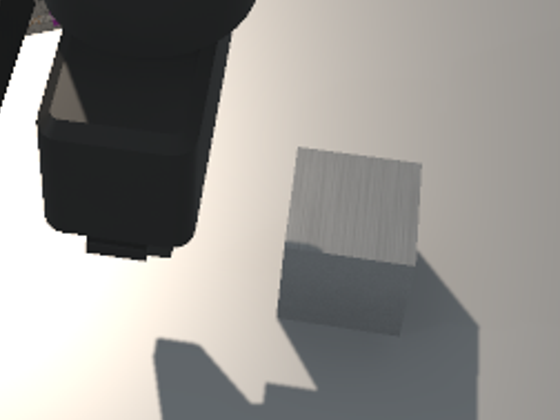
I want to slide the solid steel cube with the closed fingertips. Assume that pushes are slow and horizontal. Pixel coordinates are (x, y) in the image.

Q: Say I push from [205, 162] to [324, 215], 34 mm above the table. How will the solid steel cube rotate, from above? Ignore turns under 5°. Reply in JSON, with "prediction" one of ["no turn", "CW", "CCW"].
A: {"prediction": "no turn"}
